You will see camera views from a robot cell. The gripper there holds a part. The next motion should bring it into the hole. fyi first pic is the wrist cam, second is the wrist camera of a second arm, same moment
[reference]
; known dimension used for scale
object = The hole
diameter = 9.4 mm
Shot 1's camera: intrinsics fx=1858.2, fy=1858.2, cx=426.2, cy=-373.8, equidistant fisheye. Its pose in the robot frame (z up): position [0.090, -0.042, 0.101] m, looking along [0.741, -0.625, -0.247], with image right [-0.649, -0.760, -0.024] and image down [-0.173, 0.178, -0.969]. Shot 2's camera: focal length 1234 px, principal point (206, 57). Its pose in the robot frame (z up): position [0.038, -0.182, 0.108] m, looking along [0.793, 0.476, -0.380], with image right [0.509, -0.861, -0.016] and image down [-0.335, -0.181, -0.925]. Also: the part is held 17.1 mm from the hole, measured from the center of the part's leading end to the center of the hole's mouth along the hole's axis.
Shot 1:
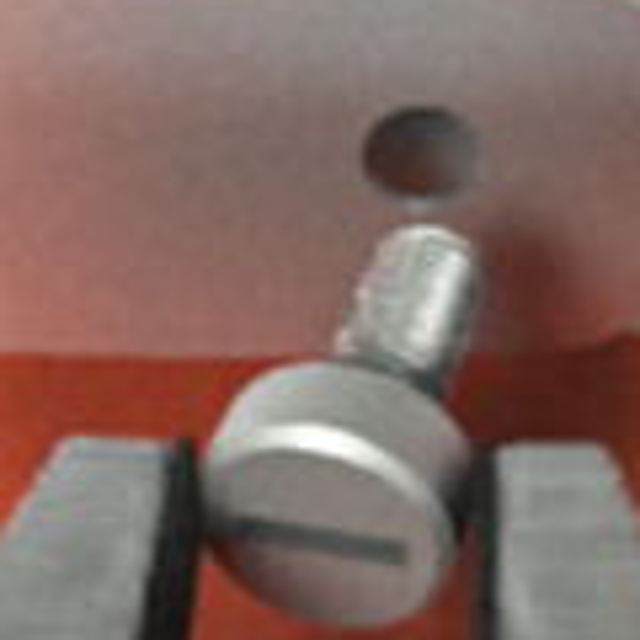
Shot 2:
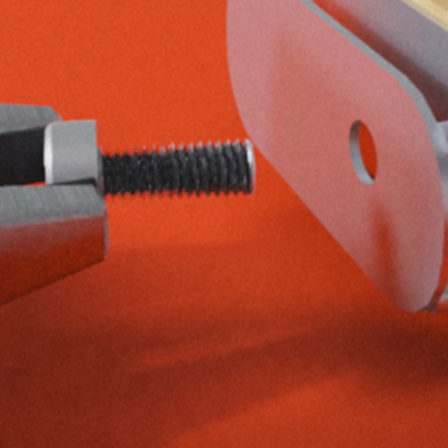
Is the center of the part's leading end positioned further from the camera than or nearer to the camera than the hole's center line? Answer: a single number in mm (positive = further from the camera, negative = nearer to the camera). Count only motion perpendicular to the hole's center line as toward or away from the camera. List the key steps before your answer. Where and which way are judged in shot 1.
Shot 1: tip at (431, 273), hole at (422, 158)
Shot 2: tip at (251, 167), hole at (362, 152)
Let g be the gap along the axis, d the offset away from shot 1's camera, and s the offset to the right in shot 1
s ≈ 0.6 mm
In shot 1 it looks 7.8 mm out along the axis: 0.51 g + 0.86 d = 7.8
In shot 2 it looks 15.3 mm out along the axis: 0.92 g + 0.2 d - 0.34 s = 15.3
Solving: g = 17.1 mm, d = -1.1 mm
Answer: -1.1
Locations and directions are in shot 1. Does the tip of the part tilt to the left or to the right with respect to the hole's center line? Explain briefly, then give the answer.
Tip at (431, 273)
20 mm back along its center line: (352, 456)
If it were straight, that would be at (432, 462)
The difference has a component of 79.2 px to the left
At about 17.31 px/mm, that's 79.2 / 17.31 = 4.6 mm
Its tail end leans asin(4.6 / 20) = 13° that way, so its tip points to the right
Answer: Right
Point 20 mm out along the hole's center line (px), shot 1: (422, 310)
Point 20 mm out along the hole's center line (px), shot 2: (230, 175)
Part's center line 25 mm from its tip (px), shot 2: (68, 177)
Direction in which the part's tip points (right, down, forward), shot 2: [1.00, -0.05, 0.09]
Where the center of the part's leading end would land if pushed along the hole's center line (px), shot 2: (364, 147)
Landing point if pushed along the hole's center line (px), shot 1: (430, 146)
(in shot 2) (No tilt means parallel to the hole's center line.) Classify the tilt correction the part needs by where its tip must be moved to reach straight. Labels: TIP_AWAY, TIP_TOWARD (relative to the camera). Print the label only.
TIP_AWAY
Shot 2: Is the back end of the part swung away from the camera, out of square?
Yes
